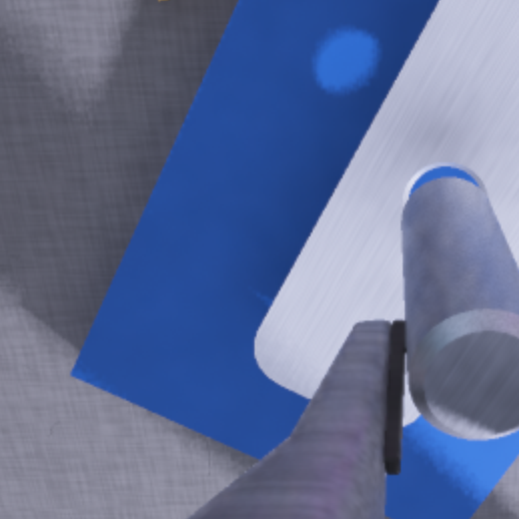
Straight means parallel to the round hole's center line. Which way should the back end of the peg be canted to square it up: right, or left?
It should be canted left.
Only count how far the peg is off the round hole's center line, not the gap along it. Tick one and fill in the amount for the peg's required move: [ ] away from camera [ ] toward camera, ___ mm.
Away from camera, 9.3 mm
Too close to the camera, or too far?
Too close.
